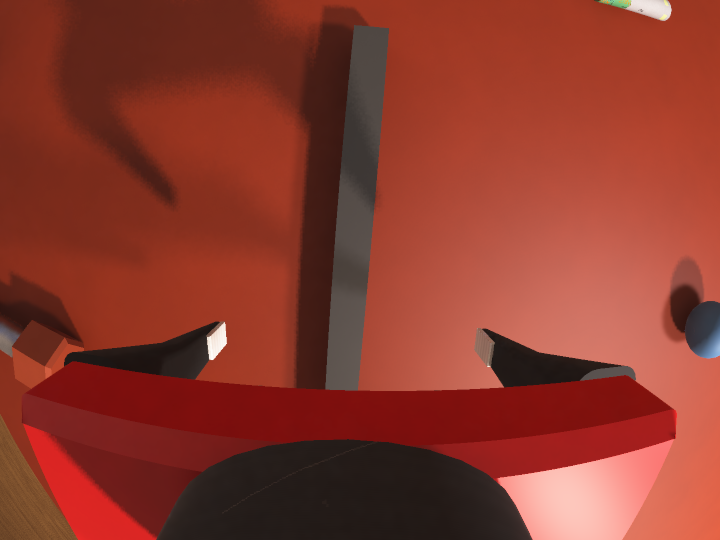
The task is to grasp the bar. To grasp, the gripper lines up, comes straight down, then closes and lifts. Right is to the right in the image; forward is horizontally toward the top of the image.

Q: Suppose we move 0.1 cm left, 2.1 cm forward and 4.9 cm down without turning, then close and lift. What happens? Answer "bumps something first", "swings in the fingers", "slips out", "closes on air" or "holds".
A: holds

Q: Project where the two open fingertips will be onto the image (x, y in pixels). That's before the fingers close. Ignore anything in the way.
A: (251, 261) and (448, 266)

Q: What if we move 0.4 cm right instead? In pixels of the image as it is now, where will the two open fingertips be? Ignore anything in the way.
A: (235, 332) and (484, 338)

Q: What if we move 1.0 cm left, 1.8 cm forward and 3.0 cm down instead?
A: (222, 274) and (438, 280)

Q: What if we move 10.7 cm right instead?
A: (487, 331) and (659, 324)

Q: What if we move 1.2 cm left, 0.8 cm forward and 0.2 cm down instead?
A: (199, 310) and (447, 319)

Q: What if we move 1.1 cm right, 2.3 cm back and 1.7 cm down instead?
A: (266, 366) and (481, 369)

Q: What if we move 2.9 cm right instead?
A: (295, 334) and (536, 335)

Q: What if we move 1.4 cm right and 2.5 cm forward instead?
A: (255, 273) and (512, 280)

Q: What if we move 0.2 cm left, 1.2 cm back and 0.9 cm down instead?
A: (230, 350) and (462, 356)
